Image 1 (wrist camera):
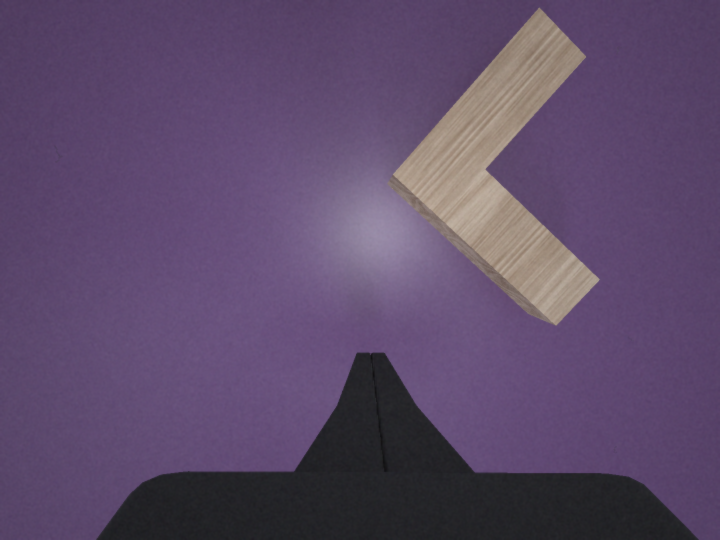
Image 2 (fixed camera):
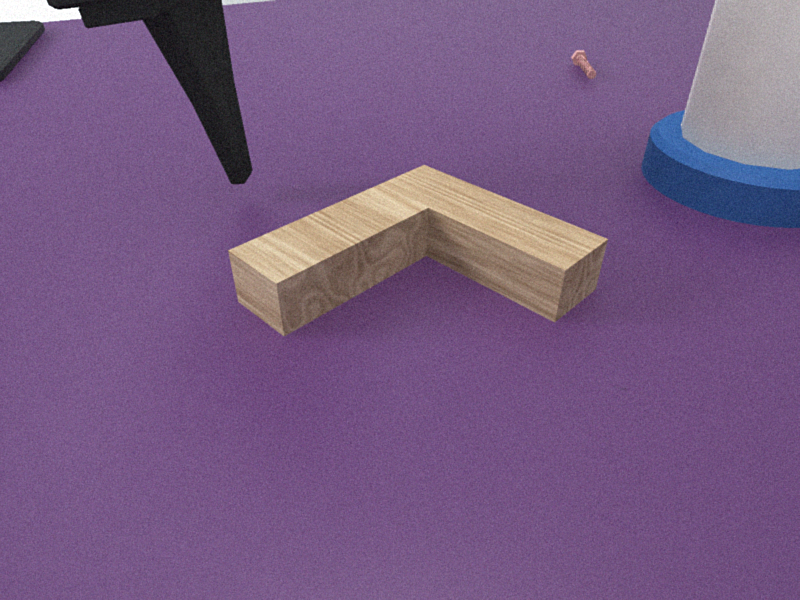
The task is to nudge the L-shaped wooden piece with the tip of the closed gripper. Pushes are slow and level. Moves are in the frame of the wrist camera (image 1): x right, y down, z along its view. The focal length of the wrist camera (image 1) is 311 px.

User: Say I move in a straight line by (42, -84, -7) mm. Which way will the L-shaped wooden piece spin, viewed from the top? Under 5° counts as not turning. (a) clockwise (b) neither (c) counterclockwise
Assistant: a
